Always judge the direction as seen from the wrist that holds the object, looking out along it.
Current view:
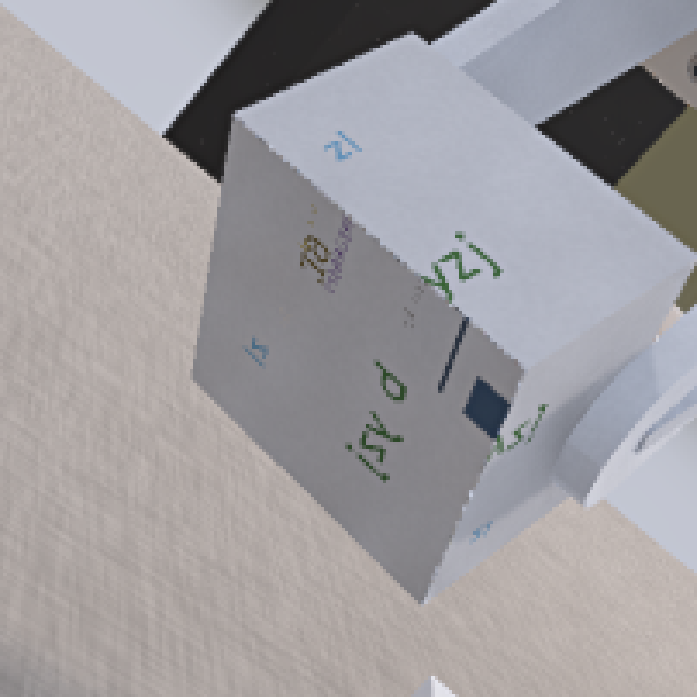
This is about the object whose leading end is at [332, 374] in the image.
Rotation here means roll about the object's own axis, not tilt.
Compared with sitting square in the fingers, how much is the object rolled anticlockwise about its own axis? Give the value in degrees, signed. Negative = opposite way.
0
